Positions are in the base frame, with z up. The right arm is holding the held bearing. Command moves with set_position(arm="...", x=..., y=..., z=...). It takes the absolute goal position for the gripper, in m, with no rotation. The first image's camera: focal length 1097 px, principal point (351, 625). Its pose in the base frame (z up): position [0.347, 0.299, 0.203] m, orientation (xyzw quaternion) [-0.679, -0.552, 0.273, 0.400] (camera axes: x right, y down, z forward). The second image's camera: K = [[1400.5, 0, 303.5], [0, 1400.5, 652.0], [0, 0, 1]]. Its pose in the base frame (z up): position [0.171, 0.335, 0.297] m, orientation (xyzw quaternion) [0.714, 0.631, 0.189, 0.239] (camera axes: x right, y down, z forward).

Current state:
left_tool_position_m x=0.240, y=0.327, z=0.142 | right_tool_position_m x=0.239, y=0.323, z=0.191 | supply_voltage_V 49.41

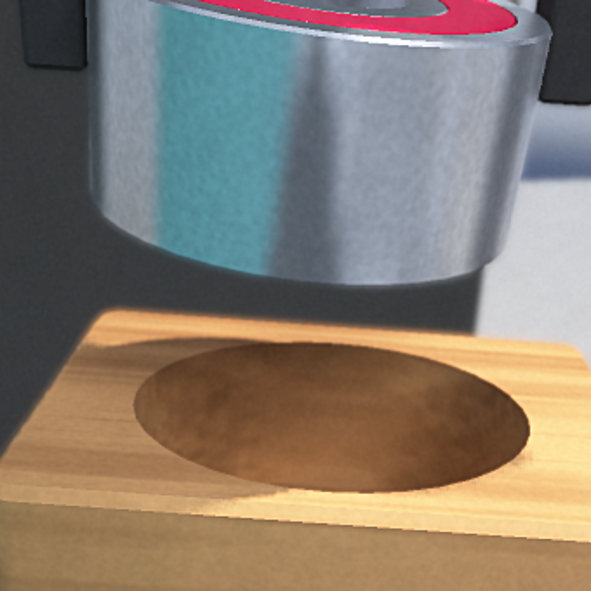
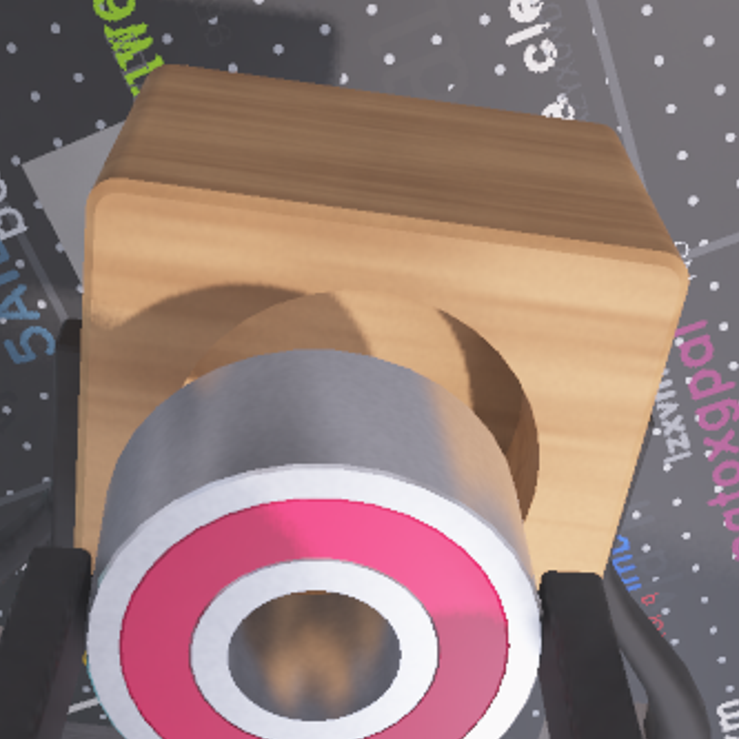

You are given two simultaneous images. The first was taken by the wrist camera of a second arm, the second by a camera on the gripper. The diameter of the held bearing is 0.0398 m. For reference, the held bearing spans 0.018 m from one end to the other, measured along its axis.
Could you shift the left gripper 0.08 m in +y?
set_position(arm="left", x=0.240, y=0.407, z=0.142)

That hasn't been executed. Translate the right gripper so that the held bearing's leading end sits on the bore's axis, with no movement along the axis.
set_position(arm="right", x=0.243, y=0.326, z=0.191)
